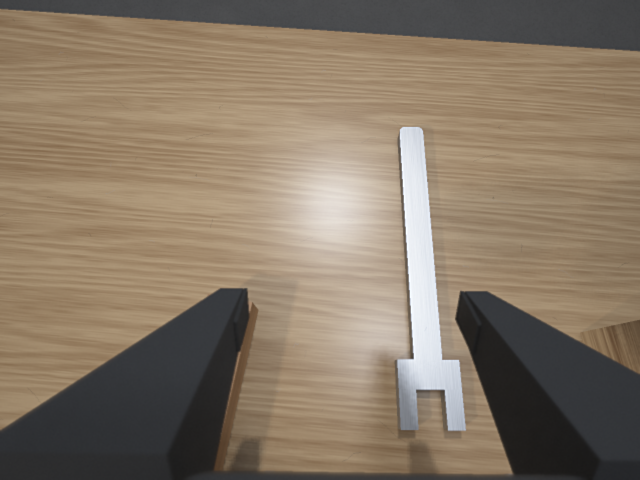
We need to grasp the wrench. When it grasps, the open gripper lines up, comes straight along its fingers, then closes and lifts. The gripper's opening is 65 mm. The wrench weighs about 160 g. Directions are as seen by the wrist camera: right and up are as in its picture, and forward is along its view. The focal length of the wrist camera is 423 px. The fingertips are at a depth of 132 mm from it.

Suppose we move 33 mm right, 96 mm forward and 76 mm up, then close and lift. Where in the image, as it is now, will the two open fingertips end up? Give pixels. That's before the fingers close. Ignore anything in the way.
[340, 135] and [461, 137]

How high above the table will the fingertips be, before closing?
27 mm

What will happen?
The fingers miss it, and close on air.

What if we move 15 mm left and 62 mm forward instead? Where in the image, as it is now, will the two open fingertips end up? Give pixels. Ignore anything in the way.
[238, 282] and [379, 284]

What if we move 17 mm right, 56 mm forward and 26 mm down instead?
[307, 343] and [454, 345]

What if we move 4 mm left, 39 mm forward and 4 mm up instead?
[255, 277] and [416, 279]

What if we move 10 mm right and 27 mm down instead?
[282, 387] and [490, 390]
